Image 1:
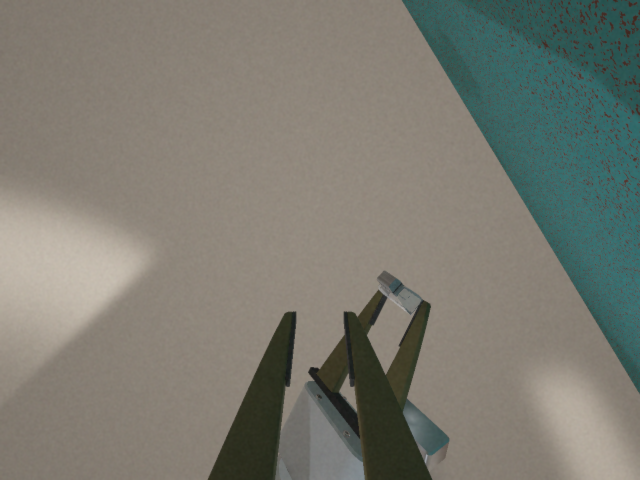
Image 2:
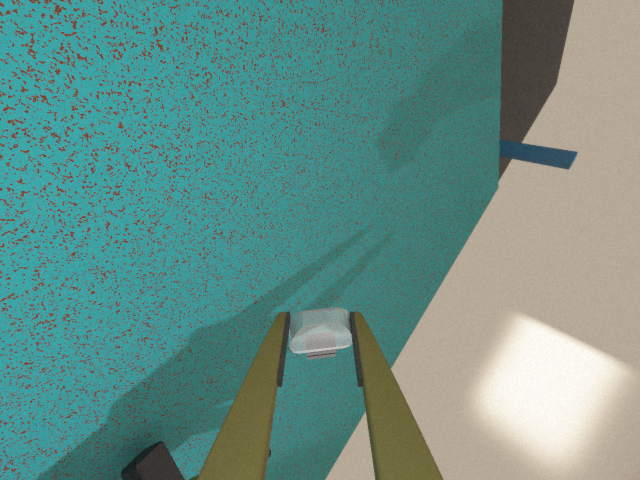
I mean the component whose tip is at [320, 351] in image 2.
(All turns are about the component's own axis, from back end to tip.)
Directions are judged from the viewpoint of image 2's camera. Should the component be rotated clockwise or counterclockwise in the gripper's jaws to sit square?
Clockwise

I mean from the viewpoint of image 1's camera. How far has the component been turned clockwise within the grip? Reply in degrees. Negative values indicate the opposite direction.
7

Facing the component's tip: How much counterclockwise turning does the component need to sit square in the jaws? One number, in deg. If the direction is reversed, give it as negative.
7

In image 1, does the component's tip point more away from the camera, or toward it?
Toward
